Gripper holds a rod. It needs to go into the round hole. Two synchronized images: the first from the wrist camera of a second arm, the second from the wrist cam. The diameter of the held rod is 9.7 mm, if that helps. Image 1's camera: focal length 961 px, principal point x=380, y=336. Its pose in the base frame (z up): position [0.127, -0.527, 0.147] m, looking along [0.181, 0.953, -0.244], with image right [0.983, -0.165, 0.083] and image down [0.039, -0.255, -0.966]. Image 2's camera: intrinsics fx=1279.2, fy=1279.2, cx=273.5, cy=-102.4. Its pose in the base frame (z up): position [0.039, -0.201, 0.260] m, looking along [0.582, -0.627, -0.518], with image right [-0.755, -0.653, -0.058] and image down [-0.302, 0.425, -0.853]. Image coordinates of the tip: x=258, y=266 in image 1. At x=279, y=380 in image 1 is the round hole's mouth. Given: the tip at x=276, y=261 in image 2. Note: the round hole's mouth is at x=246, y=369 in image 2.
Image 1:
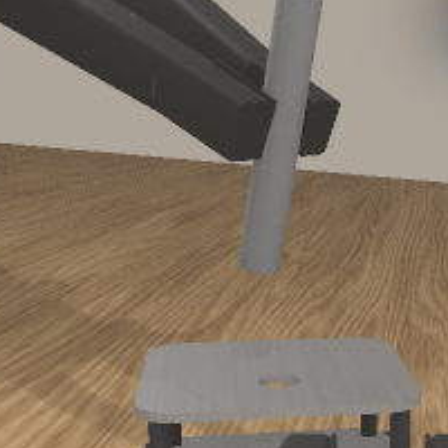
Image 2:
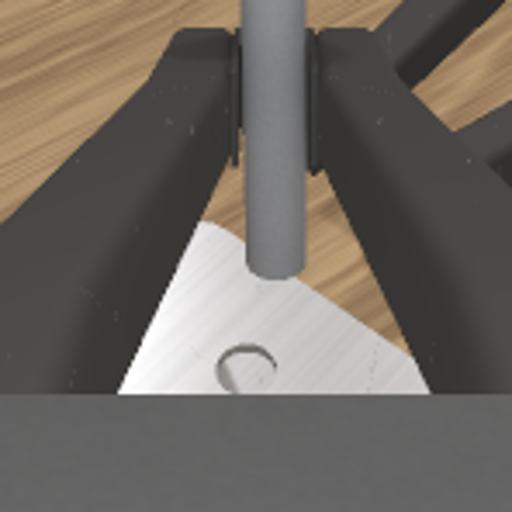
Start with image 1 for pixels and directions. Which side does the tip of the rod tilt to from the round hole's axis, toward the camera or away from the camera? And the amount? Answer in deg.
away, 9 degrees
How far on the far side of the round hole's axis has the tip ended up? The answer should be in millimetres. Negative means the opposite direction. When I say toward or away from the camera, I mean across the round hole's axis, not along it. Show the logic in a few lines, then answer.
Image 1: tip at x=258, y=266, round hole at x=279, y=380
Image 2: tip at x=276, y=261, round hole at x=246, y=369
Let g be the gap along the axis, d the offset away from image 1's camera, and s the offset to the right in image 1
s ≈ -4.3 mm
In image 1 it looks 26.8 mm out along the axis: 0.95 g + 0.3 d = 26.8
In image 2 it looks 16.1 mm out along the axis: 0.58 g - 0.57 d + 0.58 s = 16.1
Solving: g = 29.1 mm, d = -3.0 mm
Answer: -3.0
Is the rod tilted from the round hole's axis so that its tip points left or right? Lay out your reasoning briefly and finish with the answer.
Tip at x=258, y=266
50 mm back along its center line: x=292, y=49
If it were straight, that would be at x=253, y=43
The difference has a component of 38.5 px right
At about 4.63 px/mm, that's 38.5 / 4.63 = 8.3 mm
Its back end leans asin(8.3 / 50) = 10° that way, so its tip points left
Answer: left
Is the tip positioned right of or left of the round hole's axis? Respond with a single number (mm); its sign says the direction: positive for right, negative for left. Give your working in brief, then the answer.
Tip at x=258, y=266, round hole at x=279, y=380
Gap along the axis ≈ 29.0 mm
Pushed straight in, it lands at x=261, y=385
Its miss has a component of 17.7 px left
Scale that way ≈ 4.14 px/mm
Offset = 17.7 / 4.14 = 4.3 mm
Answer: -4.3
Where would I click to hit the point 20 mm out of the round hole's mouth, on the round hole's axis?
x=277, y=301
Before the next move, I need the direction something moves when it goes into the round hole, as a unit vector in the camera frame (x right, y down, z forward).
[-0.01, 0.97, 0.26]
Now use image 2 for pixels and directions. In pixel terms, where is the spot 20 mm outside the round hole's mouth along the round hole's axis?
x=245, y=294
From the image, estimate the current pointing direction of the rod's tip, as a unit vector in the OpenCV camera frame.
[0.01, 0.93, 0.36]
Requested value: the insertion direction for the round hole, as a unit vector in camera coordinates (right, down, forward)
[0.00, 0.83, 0.56]
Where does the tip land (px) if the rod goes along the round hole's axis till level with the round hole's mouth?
x=276, y=373
